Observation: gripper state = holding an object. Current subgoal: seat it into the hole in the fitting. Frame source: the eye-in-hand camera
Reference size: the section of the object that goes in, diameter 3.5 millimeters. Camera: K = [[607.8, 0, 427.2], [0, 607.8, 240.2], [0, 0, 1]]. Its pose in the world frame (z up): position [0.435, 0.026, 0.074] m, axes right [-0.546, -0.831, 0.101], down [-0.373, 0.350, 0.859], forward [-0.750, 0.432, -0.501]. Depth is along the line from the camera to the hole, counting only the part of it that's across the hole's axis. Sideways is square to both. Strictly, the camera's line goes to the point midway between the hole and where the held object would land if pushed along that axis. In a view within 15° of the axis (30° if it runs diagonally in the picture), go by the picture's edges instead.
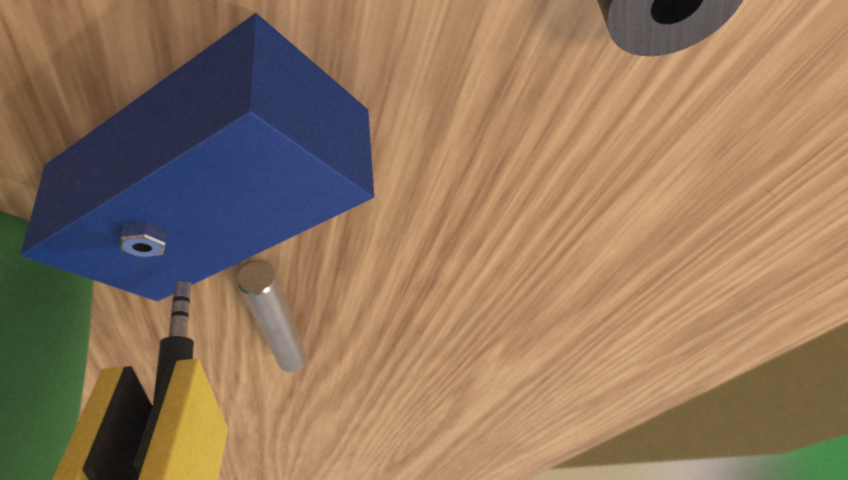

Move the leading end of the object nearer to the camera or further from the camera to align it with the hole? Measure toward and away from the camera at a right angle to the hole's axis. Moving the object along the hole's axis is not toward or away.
Nearer
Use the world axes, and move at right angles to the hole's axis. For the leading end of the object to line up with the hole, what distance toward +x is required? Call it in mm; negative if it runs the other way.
10.6
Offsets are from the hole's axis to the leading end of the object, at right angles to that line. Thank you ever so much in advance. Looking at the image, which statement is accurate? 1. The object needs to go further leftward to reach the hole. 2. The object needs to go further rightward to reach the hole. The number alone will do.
1
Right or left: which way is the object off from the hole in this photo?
It's off to the right.
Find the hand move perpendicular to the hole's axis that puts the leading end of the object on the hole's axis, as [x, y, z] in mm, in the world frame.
[10.6, 0.1, 0.0]
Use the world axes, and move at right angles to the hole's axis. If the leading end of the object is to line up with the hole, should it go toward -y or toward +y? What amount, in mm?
+y, 0.1 mm
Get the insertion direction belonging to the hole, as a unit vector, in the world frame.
[0.00, 0.00, -1.00]
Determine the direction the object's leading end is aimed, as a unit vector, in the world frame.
[0.01, 0.01, -1.00]
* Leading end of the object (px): (183, 282)
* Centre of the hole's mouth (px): (142, 247)
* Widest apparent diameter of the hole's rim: 20 px
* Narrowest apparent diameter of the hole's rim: 9 px
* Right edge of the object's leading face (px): (189, 282)
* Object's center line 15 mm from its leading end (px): (176, 346)
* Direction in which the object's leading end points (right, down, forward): [-0.11, -0.86, 0.50]
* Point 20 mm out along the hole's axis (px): (128, 336)
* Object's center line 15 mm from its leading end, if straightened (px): (175, 346)
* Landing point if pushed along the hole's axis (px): (185, 264)
